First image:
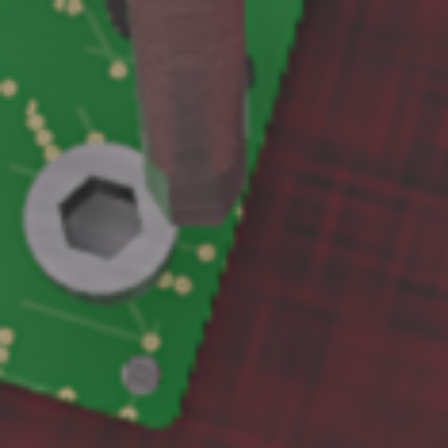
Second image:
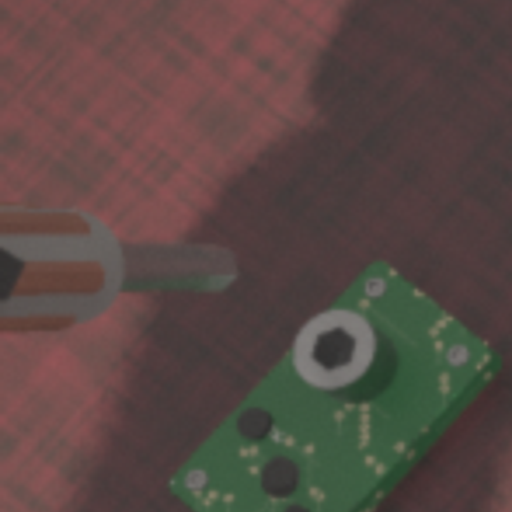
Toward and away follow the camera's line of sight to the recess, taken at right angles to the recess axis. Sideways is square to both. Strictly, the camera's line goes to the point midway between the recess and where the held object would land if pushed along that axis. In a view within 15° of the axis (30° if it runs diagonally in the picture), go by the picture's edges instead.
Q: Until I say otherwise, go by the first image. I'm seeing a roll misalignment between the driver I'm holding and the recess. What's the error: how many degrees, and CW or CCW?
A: 17° CCW

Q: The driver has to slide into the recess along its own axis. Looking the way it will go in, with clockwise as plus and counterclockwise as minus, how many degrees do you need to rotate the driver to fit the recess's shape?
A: +17°

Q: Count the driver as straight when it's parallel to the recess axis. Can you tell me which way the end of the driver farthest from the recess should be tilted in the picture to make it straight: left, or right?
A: Right

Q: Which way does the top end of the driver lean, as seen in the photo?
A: Left

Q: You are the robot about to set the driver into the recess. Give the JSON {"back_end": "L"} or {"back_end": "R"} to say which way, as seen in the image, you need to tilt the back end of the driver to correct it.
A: {"back_end": "R"}

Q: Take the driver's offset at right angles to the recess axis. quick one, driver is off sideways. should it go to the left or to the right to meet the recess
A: to the left

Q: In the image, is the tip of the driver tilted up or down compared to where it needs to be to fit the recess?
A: down

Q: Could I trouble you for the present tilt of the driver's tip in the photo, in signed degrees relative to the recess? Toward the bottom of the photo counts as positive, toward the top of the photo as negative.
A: +20°

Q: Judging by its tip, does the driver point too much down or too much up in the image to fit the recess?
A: down

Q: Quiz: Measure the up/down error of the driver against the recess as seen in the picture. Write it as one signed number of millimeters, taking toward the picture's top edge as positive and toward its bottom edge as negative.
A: -3.2 mm
